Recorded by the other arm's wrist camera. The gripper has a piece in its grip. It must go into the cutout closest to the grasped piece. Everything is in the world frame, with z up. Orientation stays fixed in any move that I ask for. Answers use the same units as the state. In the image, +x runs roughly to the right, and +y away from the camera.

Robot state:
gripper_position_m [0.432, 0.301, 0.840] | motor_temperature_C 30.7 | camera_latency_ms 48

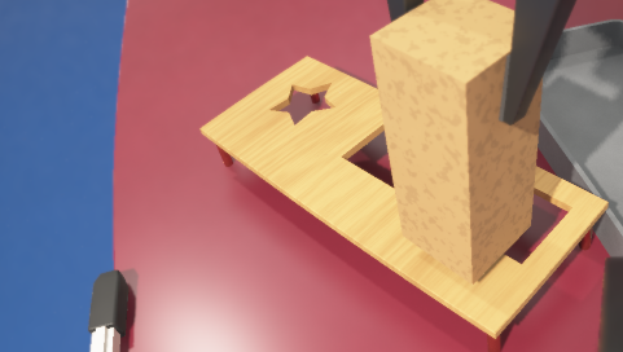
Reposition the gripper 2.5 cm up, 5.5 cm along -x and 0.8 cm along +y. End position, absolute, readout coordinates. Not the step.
[0.377, 0.309, 0.865]
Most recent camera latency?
48 ms
